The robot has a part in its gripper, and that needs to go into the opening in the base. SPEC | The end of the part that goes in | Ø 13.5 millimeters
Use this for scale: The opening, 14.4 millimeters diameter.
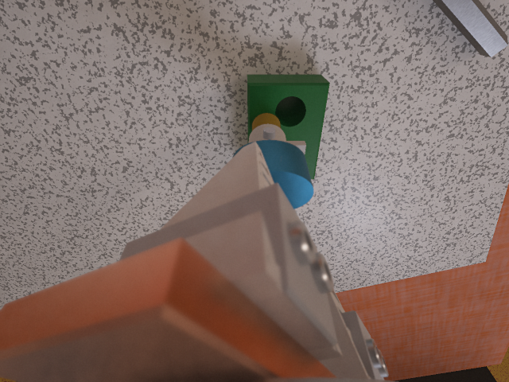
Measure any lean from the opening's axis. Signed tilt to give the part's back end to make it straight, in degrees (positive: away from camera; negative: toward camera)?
-5°

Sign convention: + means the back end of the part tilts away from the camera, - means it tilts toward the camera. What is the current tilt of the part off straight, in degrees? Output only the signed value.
+5

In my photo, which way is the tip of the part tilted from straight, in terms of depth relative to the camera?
Toward the camera

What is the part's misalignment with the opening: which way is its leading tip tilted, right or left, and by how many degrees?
Right, 3 degrees

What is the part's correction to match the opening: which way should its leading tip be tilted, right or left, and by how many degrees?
Left, 3 degrees

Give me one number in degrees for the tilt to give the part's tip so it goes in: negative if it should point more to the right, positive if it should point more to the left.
+3°

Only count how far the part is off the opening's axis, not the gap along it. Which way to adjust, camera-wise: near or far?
Near.

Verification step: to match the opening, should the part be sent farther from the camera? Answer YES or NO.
NO

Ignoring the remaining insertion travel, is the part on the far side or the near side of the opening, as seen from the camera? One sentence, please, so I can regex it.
It is on the far side.

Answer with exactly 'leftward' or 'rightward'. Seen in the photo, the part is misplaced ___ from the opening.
leftward

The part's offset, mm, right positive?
-13 mm
